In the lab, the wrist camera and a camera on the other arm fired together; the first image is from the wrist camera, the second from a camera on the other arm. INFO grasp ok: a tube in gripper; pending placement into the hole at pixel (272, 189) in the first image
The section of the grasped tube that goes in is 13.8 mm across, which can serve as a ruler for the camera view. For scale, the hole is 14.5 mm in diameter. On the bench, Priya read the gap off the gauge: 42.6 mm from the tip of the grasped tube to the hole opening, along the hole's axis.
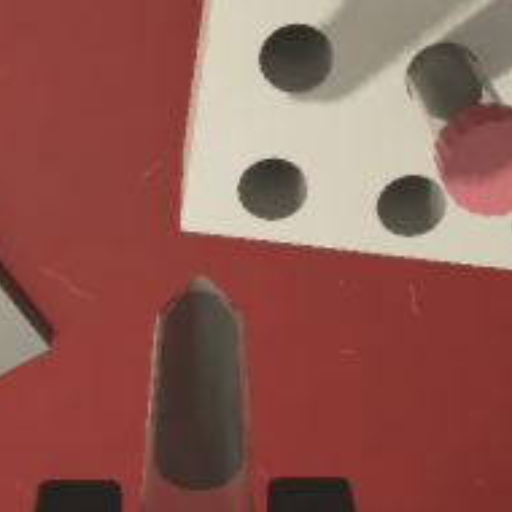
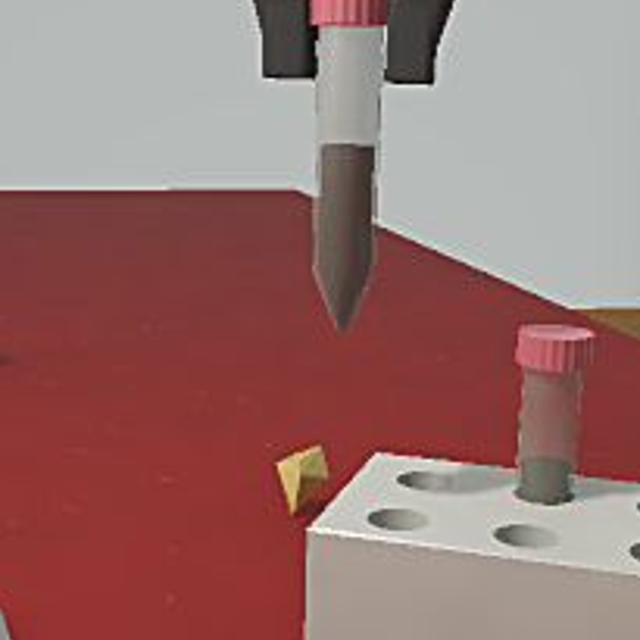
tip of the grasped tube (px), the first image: [199, 284]
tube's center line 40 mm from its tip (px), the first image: [198, 456]
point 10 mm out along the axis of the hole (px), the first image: [275, 213]
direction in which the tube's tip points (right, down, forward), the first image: [0.02, -0.38, 0.93]
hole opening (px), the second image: [398, 519]
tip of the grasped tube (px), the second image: [342, 327]
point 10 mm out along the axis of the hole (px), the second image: [399, 477]
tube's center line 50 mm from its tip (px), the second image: [348, 97]
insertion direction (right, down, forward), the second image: [-0.02, 0.96, 0.26]
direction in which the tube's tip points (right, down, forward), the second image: [-0.02, 0.97, 0.26]
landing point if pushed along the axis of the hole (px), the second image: [337, 506]
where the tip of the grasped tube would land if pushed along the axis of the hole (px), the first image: [201, 168]
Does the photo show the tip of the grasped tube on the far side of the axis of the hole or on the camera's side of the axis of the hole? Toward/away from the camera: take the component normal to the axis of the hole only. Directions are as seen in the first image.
camera's side
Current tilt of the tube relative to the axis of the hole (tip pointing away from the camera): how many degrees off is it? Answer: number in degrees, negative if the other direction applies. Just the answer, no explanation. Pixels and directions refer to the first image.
0
